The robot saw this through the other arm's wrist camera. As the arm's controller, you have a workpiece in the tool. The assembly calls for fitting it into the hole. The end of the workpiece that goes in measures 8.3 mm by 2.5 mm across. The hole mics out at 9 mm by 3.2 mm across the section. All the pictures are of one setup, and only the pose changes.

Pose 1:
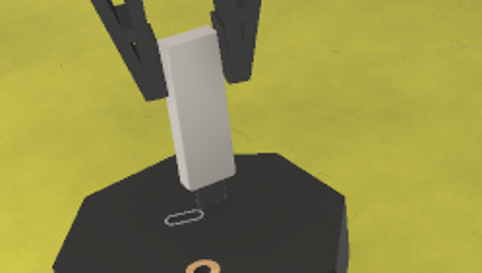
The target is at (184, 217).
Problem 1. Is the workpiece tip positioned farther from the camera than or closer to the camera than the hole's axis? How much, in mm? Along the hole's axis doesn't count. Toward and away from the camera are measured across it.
Farther, 2.3 mm
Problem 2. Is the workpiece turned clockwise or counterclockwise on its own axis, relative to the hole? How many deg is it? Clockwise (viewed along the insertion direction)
Counterclockwise, 18°

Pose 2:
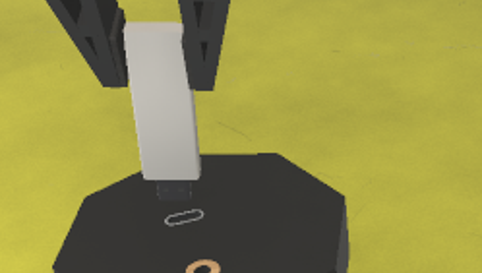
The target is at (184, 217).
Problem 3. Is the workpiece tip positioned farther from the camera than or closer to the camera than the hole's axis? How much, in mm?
Closer, 1.8 mm
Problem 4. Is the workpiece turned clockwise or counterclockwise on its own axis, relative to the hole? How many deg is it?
Clockwise, 16°

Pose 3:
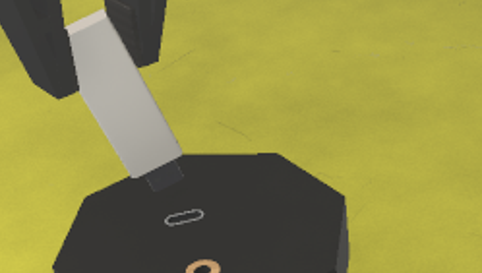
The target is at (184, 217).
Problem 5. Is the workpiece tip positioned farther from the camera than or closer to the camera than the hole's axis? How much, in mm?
Closer, 1.6 mm
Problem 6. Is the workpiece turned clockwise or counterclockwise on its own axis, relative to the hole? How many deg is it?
Counterclockwise, 2°

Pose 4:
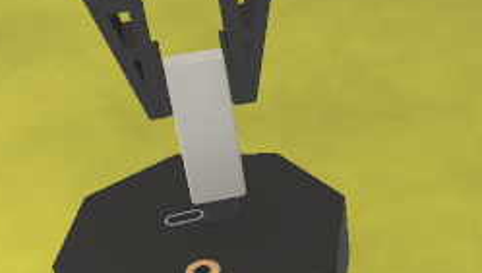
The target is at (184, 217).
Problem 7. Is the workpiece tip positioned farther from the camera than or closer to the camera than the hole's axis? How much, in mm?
Closer, 2.7 mm
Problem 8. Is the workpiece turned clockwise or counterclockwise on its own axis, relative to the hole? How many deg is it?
Clockwise, 5°

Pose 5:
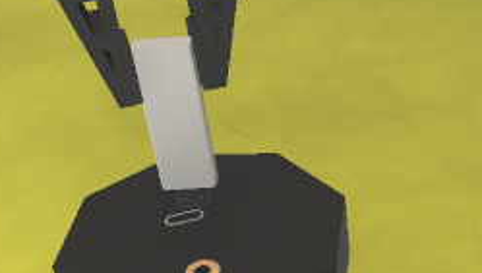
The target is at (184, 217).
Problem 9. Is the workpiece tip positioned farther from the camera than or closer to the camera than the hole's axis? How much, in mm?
Farther, 0.9 mm
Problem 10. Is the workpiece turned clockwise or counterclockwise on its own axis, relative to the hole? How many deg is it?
Clockwise, 16°

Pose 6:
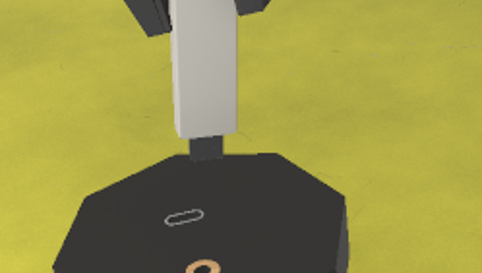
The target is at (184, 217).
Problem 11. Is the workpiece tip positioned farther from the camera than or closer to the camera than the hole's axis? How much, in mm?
Closer, 7.4 mm
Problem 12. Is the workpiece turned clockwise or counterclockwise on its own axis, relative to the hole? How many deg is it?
Counterclockwise, 3°

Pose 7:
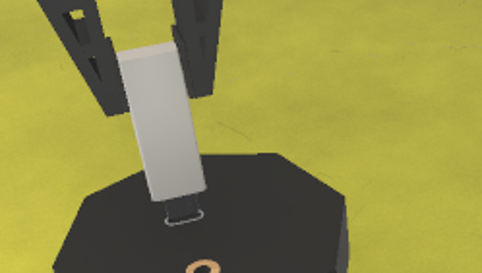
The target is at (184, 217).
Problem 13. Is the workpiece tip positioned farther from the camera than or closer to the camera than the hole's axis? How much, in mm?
0.0 mm
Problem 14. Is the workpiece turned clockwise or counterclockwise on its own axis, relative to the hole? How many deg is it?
0°

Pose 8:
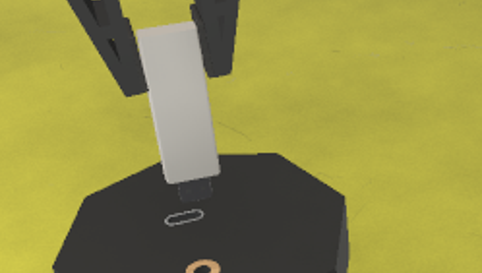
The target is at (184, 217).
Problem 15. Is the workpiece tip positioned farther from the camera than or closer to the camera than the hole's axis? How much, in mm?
Farther, 2.2 mm
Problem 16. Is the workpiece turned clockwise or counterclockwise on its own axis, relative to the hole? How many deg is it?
Clockwise, 1°
